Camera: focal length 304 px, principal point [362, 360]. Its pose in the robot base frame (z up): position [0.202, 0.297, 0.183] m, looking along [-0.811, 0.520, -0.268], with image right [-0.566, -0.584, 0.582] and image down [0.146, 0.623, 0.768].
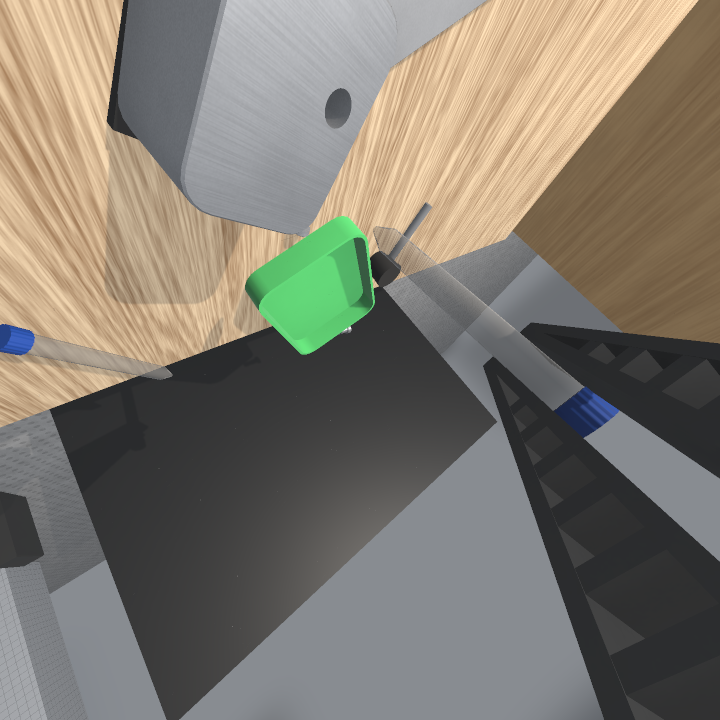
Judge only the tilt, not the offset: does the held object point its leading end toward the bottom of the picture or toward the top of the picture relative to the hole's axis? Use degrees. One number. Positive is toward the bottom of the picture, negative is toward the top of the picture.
1
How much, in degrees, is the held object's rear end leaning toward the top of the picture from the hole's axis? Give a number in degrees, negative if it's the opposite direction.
1
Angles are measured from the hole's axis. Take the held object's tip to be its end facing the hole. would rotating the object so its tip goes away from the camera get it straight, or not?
no
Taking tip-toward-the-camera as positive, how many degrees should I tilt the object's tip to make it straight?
9 degrees
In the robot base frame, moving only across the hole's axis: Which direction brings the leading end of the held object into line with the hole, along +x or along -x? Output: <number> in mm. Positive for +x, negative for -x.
22.9
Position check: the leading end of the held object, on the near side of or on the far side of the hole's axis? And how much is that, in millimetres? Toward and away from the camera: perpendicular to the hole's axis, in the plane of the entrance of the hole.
25.3 mm to the far side
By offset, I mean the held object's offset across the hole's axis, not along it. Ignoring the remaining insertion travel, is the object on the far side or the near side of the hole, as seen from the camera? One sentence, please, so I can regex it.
It is on the far side.
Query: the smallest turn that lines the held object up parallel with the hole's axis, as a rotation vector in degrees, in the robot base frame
[-2, -9, -1]
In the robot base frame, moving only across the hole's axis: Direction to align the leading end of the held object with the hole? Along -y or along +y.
-y
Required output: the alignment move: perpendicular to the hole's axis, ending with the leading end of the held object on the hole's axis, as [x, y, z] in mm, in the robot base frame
[22.9, -26.1, -2.1]
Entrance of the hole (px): [338, 109]
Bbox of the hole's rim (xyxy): [324, 88, 351, 128]
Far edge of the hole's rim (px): [347, 119]
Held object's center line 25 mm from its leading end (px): [411, 261]
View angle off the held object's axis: 48°
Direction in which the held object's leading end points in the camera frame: [-0.55, -0.70, 0.45]
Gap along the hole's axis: 24.1 mm
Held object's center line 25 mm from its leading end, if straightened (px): [414, 264]
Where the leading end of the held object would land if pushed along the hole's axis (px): [341, 198]
